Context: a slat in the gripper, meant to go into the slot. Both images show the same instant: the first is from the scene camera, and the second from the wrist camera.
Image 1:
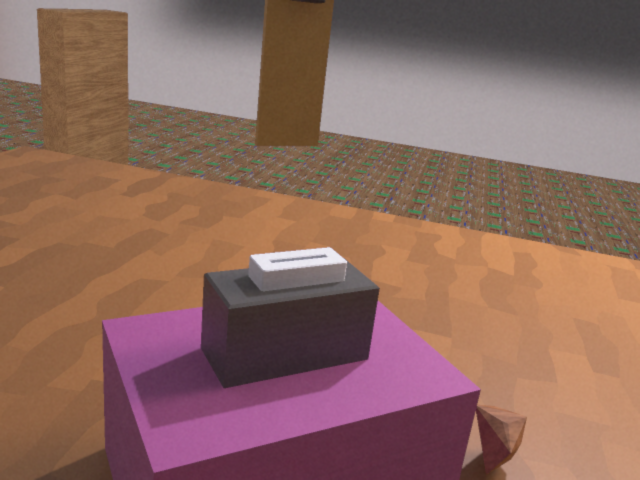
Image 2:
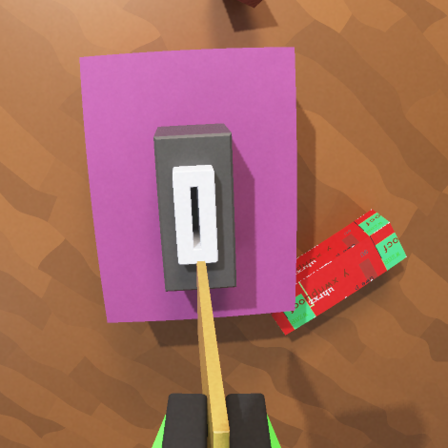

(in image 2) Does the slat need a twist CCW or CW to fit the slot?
It needs a 2° twist CCW.
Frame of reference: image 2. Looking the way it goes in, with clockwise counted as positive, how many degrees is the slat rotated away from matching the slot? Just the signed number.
+2
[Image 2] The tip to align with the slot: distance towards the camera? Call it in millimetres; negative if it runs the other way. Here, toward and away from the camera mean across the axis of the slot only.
9
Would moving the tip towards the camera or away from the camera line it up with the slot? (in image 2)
Towards
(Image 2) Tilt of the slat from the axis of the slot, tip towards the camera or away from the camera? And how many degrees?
0 degrees
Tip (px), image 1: (287,145)
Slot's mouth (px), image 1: (299,258)
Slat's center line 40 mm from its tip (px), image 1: (298,24)
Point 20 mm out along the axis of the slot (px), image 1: (304,208)
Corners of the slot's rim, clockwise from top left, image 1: (269,259), (324,254), (327,256), (272,262)
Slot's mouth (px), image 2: (195,218)
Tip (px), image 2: (201,298)
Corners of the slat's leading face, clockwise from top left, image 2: (196,260), (205,260), (206,333), (197,333)
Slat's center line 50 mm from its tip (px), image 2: (214,424)
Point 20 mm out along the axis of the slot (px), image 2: (197,238)
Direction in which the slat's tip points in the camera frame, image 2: [-0.07, -0.22, 0.97]
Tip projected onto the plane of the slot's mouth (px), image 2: (196,242)
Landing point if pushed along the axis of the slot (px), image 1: (276,260)
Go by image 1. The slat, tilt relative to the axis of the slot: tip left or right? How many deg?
0 degrees
